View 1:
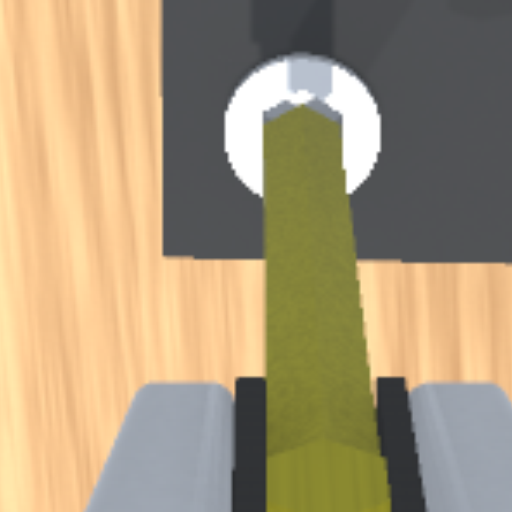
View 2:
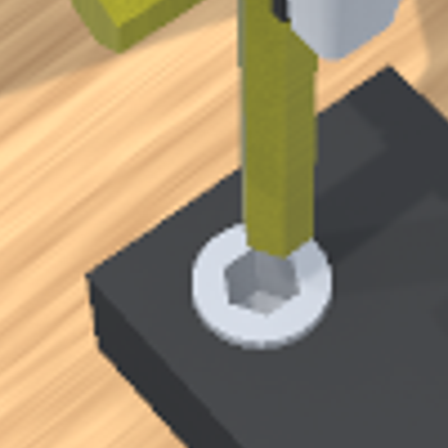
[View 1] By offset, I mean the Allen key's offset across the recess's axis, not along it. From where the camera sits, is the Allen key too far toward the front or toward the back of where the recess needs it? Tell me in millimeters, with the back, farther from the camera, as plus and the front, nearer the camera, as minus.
-2 mm

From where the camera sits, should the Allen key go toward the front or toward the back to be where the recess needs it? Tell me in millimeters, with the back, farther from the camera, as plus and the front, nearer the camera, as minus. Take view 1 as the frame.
+2 mm

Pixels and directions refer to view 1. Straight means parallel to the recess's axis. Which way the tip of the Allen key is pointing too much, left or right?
It points too much to the left.

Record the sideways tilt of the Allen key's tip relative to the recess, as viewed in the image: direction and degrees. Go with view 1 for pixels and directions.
Left, 2.0°

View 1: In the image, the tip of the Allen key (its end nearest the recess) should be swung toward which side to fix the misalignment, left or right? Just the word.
right
